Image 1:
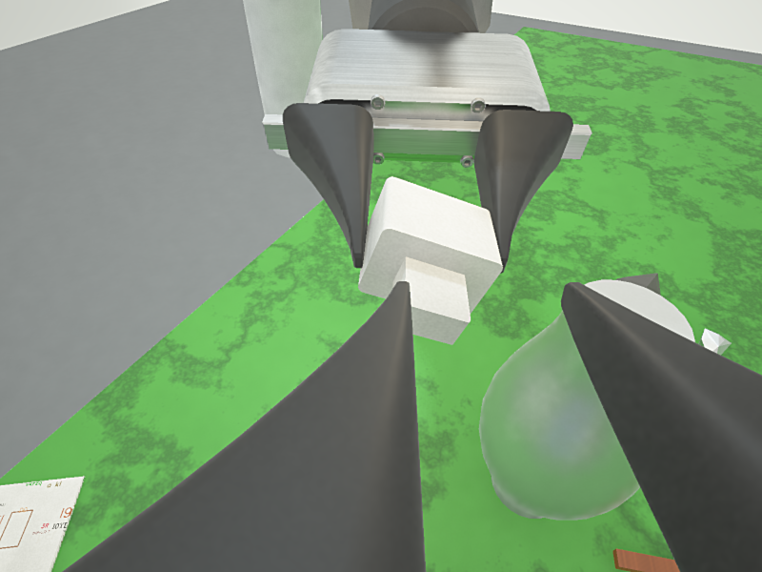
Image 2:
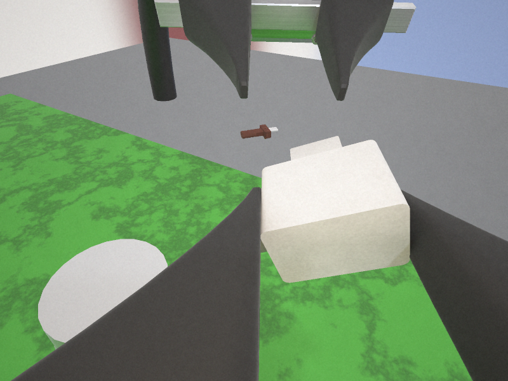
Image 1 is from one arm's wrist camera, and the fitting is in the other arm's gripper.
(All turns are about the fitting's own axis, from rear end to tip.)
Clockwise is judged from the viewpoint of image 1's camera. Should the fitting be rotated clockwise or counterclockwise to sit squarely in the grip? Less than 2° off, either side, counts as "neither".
counterclockwise

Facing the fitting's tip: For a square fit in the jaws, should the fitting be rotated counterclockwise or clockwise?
counterclockwise

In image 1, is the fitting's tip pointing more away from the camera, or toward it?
toward

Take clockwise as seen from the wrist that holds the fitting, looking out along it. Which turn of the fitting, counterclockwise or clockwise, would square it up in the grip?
clockwise

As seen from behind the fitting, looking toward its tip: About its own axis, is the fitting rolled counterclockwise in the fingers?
yes
